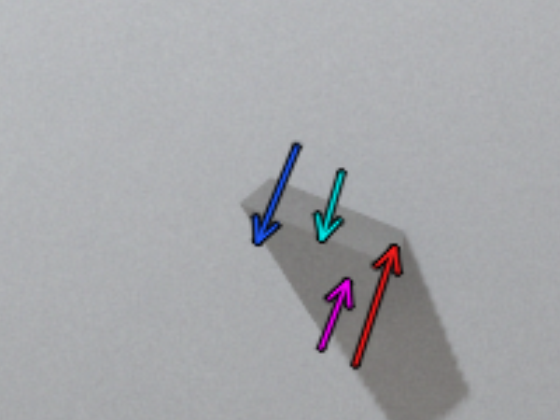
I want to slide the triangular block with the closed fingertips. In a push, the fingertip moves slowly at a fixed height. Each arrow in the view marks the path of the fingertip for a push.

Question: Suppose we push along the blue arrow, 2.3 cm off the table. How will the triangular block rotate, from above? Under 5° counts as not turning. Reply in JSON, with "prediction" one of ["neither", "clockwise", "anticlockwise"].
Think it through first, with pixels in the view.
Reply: The push goes from (296, 146) to (257, 241).
In the view, it goes mostly down.
The center of mass is at (330, 252).
The push's line passes left of the center of mass.
Pushing down, left of the center of mass, turns it counterclockwise.
Answer: {"prediction": "anticlockwise"}
